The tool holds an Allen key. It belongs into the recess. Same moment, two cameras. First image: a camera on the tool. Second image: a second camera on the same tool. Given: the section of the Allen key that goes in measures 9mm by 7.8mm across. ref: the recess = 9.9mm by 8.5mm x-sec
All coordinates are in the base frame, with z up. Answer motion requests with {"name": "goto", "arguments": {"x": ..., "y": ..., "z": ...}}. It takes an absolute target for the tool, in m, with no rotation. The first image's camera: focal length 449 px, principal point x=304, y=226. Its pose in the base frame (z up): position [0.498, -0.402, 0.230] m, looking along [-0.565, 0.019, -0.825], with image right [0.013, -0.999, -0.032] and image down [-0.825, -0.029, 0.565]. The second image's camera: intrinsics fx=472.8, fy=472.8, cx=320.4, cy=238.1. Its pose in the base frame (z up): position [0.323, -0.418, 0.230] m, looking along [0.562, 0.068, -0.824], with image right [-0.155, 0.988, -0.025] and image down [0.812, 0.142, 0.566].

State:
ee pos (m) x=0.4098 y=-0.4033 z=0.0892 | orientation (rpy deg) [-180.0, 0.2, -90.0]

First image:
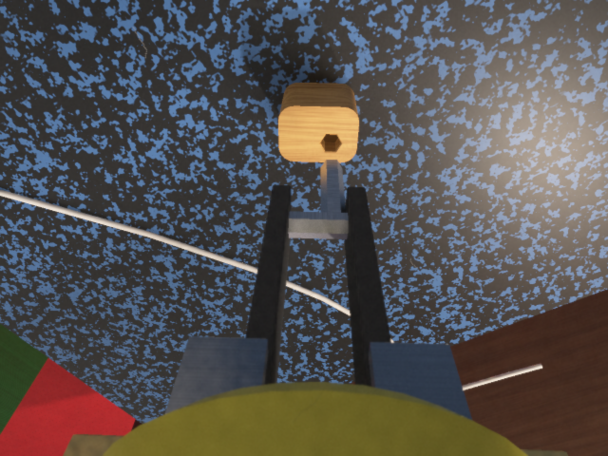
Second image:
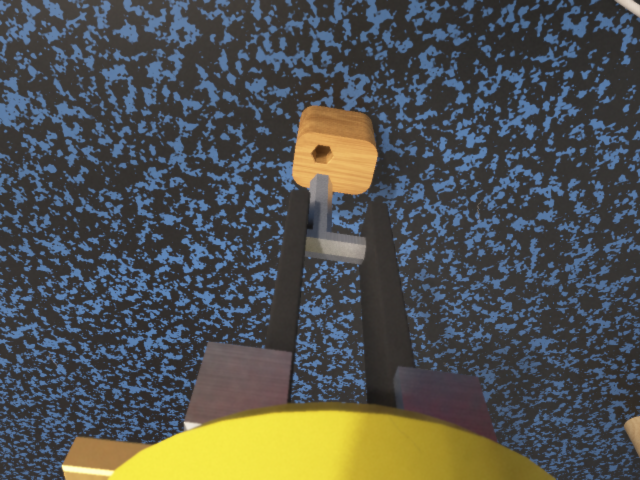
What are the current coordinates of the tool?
x=0.4098 y=-0.4033 z=0.0892
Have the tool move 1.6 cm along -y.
{"name": "goto", "arguments": {"x": 0.4098, "y": -0.4193, "z": 0.0892}}
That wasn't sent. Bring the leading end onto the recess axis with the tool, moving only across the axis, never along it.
{"name": "goto", "arguments": {"x": 0.4095, "y": -0.4035, "z": 0.0892}}
